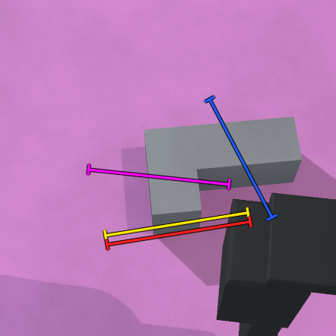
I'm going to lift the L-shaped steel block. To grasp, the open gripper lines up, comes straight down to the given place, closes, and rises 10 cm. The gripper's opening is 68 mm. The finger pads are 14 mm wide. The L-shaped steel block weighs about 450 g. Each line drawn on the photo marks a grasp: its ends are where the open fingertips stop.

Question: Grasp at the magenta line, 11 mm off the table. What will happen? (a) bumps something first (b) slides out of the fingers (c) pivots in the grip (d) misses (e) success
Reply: a
